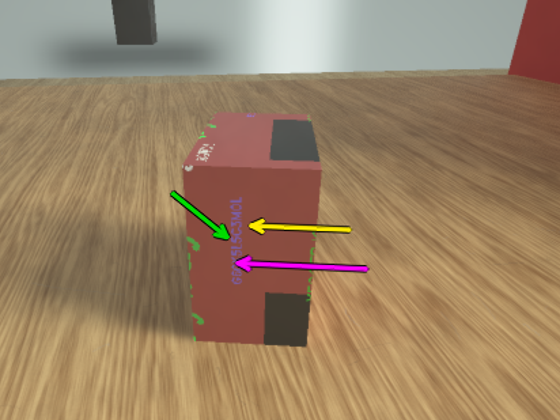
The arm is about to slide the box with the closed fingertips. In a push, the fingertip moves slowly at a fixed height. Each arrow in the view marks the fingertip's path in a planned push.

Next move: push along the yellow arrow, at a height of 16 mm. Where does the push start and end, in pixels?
From (349, 229) to (251, 225)

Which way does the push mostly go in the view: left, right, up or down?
left

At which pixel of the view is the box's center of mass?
(256, 218)

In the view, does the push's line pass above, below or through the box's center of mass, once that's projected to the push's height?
Above it

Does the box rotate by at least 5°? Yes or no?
Yes
